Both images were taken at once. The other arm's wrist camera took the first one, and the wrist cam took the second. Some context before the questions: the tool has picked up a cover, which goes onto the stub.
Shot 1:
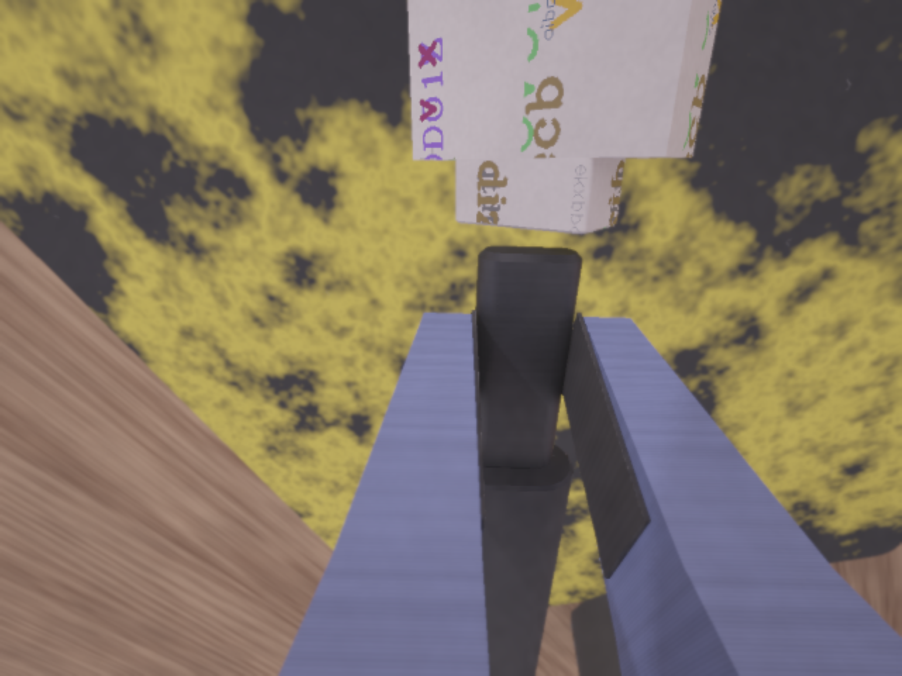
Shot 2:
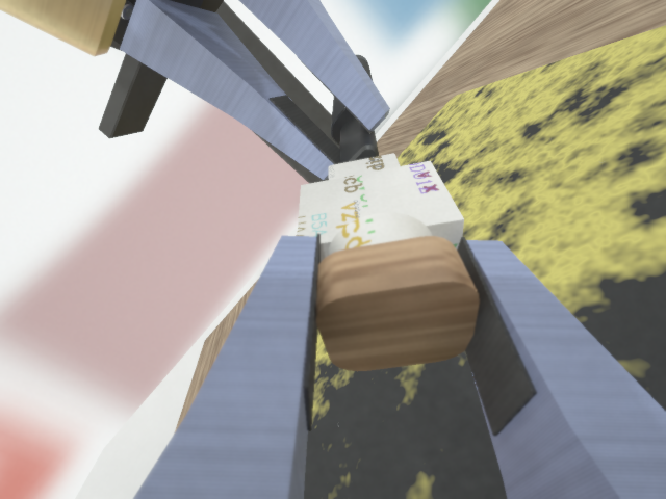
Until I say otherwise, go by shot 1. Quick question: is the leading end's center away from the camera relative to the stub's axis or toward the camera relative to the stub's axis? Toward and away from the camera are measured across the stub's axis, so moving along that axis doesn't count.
away
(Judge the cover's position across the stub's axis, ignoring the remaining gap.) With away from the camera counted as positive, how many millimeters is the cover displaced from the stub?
2 mm
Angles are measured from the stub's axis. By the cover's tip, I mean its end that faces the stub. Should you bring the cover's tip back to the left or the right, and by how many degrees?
The left, 2°
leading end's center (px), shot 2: (363, 176)
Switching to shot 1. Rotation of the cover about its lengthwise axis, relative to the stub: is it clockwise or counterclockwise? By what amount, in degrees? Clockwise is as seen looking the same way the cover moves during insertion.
39° clockwise
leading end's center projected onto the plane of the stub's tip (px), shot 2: (363, 171)
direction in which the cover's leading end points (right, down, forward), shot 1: [0.00, 0.93, 0.37]
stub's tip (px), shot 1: (530, 250)
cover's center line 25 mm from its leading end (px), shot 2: (374, 226)
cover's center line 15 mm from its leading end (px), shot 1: (541, 105)
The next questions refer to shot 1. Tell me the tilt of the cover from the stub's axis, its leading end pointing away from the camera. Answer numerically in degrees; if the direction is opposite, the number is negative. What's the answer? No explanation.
-3
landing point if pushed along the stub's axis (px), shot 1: (531, 246)
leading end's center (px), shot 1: (533, 223)
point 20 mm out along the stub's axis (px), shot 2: (361, 200)
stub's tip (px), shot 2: (358, 166)
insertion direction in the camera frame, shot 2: [0.03, -0.65, 0.76]
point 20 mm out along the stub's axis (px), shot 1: (547, 87)
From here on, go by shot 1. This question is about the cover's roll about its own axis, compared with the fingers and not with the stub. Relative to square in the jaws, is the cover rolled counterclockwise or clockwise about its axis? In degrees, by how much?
12° counterclockwise
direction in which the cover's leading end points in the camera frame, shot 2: [-0.04, -0.66, 0.75]
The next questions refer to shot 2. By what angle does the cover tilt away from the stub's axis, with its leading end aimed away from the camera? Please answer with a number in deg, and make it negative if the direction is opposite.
-1
